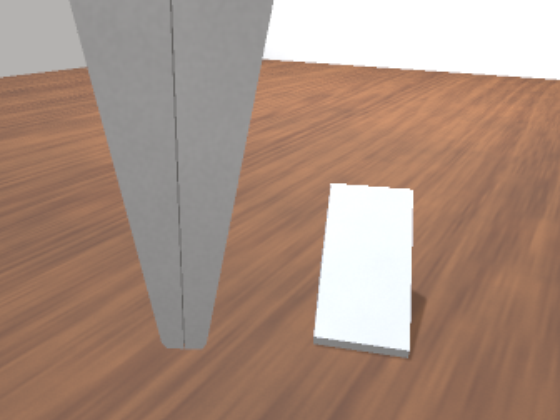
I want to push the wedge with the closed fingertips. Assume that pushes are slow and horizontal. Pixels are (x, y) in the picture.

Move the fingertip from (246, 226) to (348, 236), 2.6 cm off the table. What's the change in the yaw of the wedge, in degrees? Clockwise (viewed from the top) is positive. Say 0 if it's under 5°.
0
